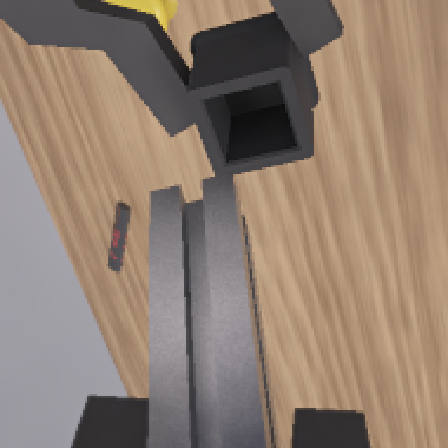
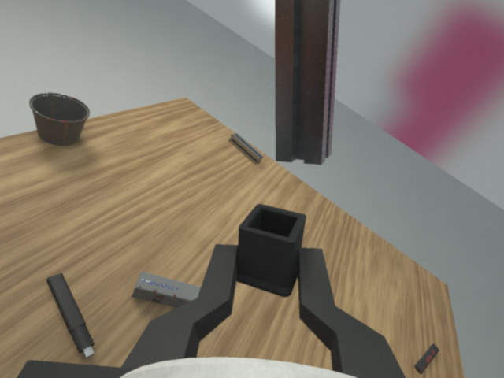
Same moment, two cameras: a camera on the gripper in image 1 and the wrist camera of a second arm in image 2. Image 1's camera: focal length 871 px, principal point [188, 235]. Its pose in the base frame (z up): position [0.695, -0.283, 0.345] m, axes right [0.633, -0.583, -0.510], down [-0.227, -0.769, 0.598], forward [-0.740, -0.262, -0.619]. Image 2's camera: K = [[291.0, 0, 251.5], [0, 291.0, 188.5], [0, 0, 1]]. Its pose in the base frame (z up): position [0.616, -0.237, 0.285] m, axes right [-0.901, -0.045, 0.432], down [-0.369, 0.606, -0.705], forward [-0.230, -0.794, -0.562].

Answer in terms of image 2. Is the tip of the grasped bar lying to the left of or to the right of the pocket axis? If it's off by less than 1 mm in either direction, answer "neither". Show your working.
Tip at [304, 157], pocket at [274, 221]
Gap along the axis ≈ 27.4 mm
Pushed straight in, it lands at [294, 225]
Its miss has a component of 20.9 px right
Scale that way ≈ 2.63 px/mm
Offset = 20.9 / 2.63 = 7.9 mm
Answer: Right

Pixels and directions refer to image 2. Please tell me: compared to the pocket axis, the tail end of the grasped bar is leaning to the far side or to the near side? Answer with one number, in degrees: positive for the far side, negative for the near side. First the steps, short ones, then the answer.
If it were straight, the grasped bar would be seen about 72° from end-on
It's seen about 76° from end-on
Its tail end leans 76 - 72 = 4° to the far side, so its tip points to the near side
Answer: 4

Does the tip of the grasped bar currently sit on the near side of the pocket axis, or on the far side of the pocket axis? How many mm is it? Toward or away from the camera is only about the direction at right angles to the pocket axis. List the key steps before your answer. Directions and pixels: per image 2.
Image 2: tip at [304, 157], pocket at [274, 221]
Image 1: tip at [201, 214], pocket at [250, 125]
Let g be the gap along the axis, d the offset away from image 2's camera, and s the offset to the right in image 2
s ≈ 8.0 mm
In image 2 it looks 22.5 mm out along the axis: 0.85 g + 0.52 d - 0.02 s = 22.5
In image 1 it looks -7.5 mm across the axis (right is positive): 0.54 d - 0.84 s = -7.5
Solving: g = 27.5 mm, d = -1.4 mm
Answer: Near side, 1.4 mm
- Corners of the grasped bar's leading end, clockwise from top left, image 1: [149, 191], [232, 172], [250, 236], [172, 254]
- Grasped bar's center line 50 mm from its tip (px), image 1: [217, 439]
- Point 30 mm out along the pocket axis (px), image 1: [243, 213]
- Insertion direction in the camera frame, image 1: [0.10, -0.61, 0.78]
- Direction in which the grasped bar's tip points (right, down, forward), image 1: [-0.03, -0.63, 0.78]
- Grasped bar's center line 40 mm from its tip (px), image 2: [308, 23]
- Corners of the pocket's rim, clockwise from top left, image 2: [262, 207], [298, 216], [288, 236], [248, 225]
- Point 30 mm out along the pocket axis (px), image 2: [281, 146]
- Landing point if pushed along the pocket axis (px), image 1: [213, 135]

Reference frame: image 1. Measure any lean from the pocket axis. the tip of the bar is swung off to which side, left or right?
left
